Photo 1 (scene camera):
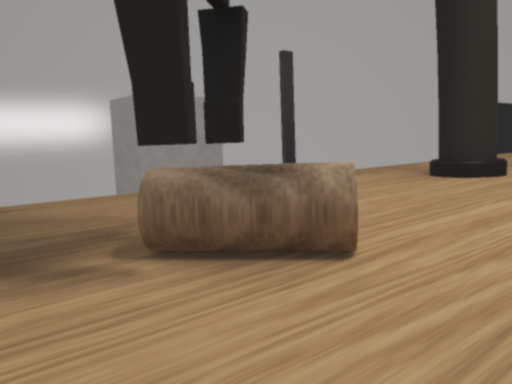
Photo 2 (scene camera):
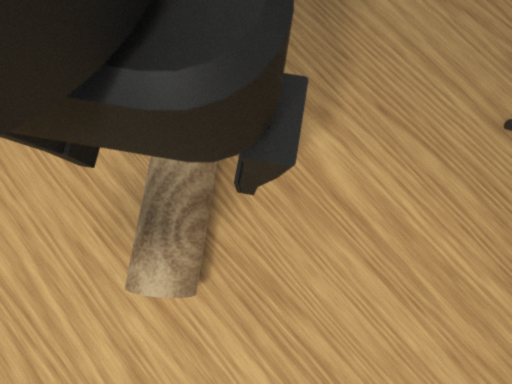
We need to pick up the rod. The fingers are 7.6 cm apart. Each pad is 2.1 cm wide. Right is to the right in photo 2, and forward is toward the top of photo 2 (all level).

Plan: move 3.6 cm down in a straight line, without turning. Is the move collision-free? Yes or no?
Yes
